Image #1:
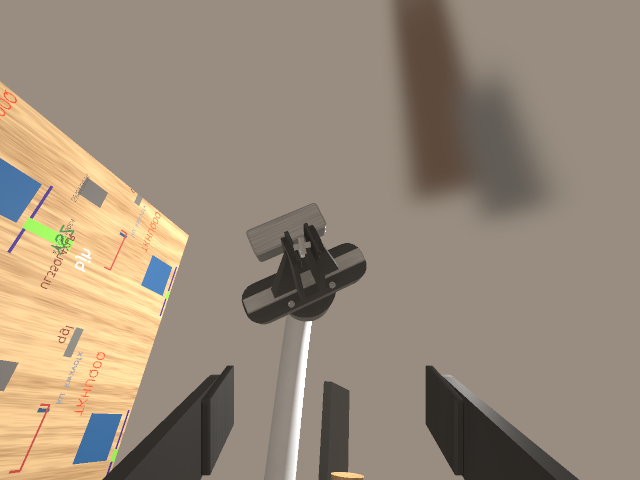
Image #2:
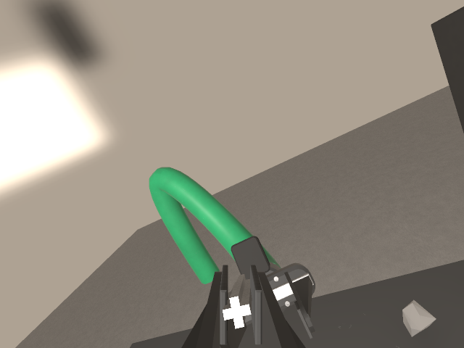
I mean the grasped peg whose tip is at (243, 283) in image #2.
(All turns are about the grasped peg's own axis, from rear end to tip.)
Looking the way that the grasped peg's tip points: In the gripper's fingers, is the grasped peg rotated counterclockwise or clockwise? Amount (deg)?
13° counterclockwise

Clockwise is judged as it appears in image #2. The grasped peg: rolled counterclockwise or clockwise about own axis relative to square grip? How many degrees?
13° counterclockwise

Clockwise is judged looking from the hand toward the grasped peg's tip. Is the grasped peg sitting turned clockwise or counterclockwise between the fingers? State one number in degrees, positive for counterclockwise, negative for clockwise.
13

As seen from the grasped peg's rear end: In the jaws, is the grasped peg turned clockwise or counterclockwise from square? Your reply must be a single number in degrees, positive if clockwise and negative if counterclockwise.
-13
